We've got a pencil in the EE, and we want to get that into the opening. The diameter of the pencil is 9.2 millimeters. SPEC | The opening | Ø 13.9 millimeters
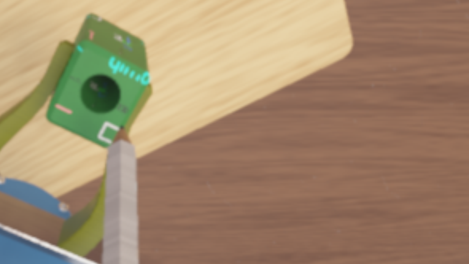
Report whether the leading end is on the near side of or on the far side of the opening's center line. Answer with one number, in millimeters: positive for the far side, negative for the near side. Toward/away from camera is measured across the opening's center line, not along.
+2.2

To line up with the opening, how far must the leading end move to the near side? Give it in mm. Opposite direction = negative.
+2.2

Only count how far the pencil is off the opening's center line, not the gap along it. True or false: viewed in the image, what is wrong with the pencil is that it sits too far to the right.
True

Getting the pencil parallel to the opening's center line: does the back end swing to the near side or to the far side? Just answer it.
near side

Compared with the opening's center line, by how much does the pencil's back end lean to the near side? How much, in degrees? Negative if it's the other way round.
-10.3

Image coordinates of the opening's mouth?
[100, 94]

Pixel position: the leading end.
[121, 126]

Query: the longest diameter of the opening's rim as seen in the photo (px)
41

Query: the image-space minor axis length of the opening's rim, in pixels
39

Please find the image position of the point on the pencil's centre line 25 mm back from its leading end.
[121, 175]

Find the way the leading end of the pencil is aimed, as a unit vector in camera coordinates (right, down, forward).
[-0.01, -0.67, 0.75]

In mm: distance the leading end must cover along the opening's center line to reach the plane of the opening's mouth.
22.3 mm

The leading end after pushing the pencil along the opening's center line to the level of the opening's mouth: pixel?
[122, 101]
